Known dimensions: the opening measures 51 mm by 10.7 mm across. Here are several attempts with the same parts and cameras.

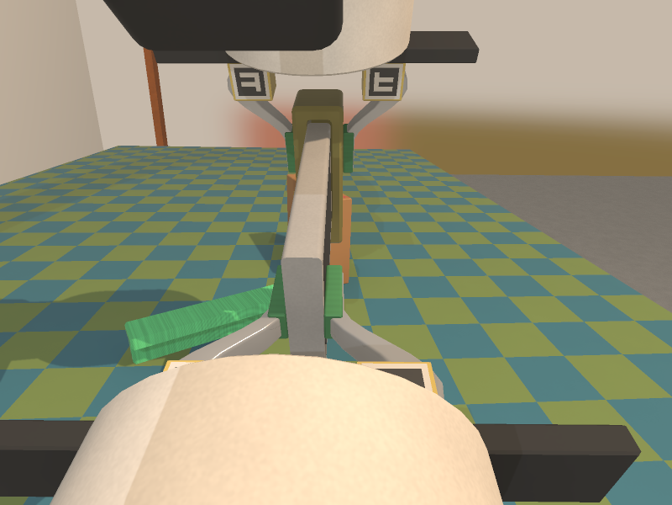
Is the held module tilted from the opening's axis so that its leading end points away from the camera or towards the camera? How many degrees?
0°

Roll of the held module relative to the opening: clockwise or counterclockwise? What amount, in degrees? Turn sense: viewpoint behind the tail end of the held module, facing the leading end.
0°

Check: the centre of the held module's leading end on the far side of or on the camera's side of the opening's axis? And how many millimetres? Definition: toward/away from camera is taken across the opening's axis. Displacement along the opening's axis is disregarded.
0.0 mm

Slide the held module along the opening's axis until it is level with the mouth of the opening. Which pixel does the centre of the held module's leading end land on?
(320, 173)

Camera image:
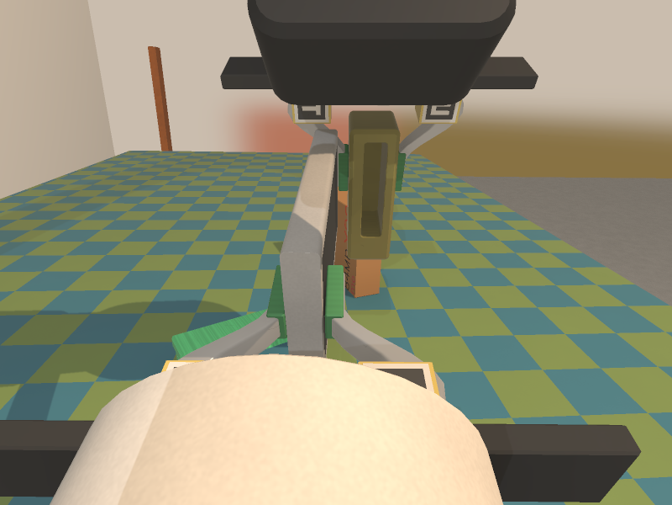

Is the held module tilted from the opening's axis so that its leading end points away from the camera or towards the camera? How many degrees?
Away, 2°

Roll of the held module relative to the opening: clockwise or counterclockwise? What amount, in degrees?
0°

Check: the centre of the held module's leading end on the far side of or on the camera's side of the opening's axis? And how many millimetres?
Camera's side, 8.0 mm

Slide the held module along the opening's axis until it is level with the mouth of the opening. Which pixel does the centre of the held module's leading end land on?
(327, 180)

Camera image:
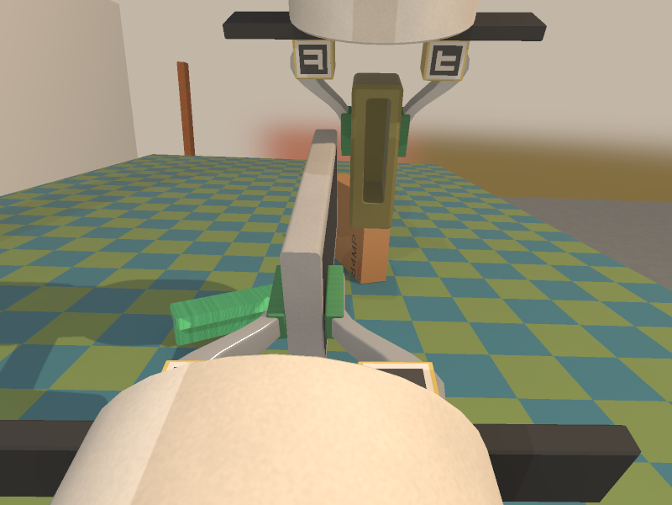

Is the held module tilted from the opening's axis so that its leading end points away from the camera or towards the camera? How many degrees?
0°

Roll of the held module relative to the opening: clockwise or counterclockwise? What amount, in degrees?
0°

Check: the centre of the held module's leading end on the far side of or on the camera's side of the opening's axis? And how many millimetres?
Far side, 12.1 mm

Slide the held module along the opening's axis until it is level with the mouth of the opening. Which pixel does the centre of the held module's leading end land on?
(328, 174)

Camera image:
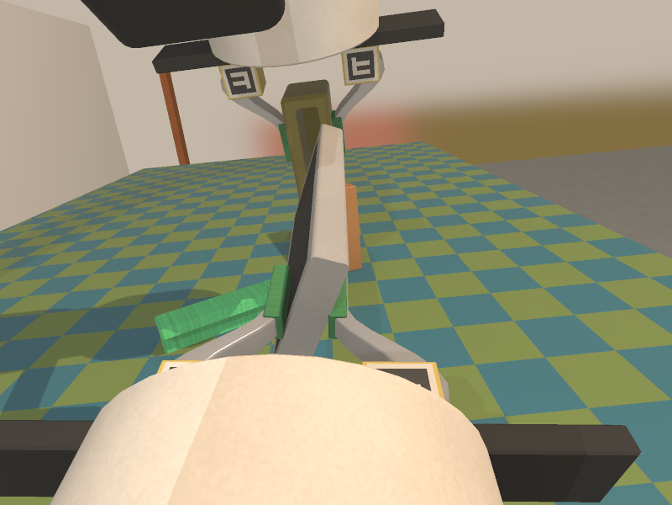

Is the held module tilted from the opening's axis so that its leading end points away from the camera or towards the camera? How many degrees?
0°

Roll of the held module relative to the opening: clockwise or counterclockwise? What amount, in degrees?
Clockwise, 24°

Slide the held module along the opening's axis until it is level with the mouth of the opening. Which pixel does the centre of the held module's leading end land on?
(319, 158)

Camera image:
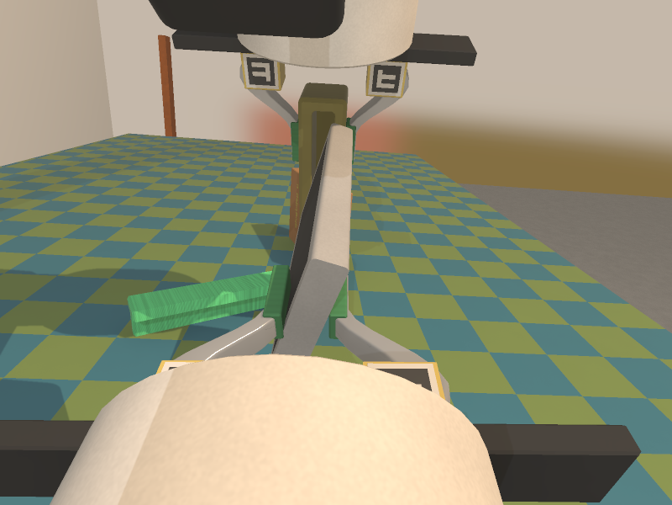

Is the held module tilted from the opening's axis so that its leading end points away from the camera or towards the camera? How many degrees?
0°

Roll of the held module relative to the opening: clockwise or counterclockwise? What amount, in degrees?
Clockwise, 16°

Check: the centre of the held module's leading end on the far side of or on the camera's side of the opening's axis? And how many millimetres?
Camera's side, 0.9 mm

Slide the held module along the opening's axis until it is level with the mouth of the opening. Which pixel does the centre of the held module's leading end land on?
(327, 162)

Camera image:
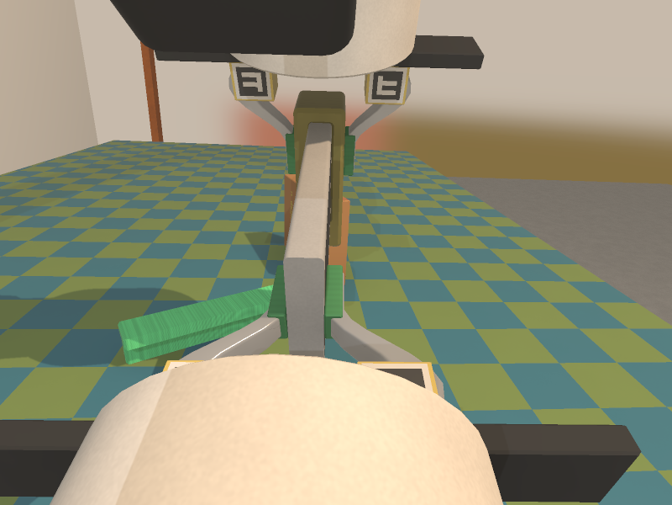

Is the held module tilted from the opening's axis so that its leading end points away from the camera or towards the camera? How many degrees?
0°

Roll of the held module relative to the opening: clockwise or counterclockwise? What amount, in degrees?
0°

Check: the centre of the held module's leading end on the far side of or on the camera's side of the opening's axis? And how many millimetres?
Camera's side, 0.1 mm

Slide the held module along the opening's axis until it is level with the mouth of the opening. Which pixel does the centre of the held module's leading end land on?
(320, 176)

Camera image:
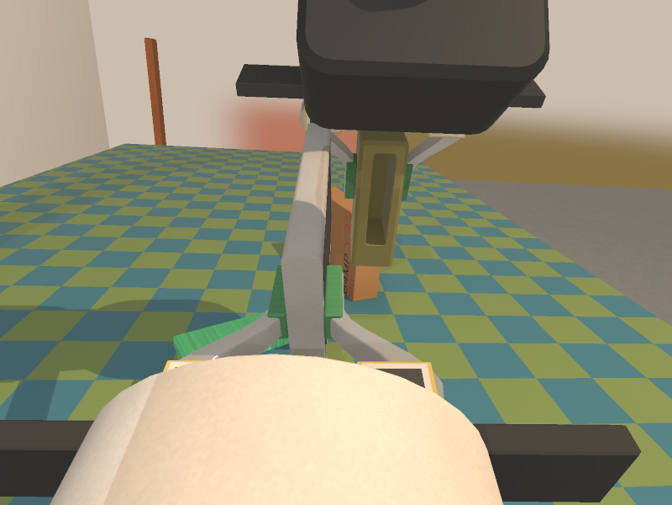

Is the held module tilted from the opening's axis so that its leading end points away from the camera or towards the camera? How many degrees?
0°

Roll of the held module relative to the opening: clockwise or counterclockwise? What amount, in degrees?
Counterclockwise, 2°

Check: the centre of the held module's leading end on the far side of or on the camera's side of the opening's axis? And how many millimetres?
Camera's side, 16.8 mm

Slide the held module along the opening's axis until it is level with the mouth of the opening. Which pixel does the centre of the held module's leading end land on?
(320, 174)

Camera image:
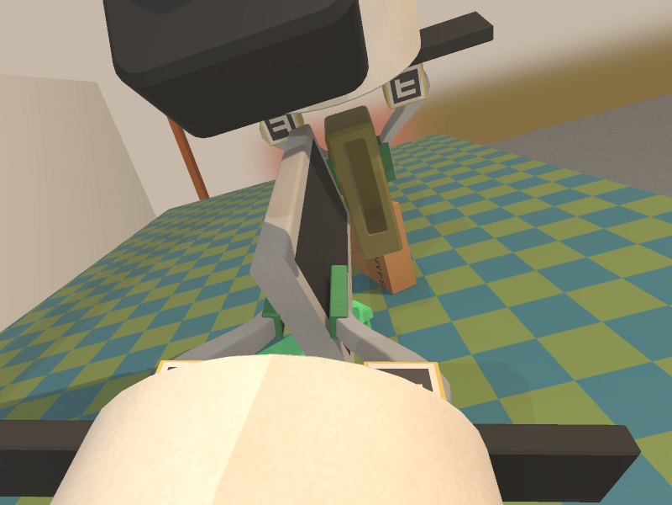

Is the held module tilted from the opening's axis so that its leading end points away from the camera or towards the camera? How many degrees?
Towards, 1°

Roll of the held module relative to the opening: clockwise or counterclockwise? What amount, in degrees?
Counterclockwise, 6°

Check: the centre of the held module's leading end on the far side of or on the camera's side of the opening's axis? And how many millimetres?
Camera's side, 10.3 mm

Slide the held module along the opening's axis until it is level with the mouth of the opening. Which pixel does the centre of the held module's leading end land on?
(321, 176)
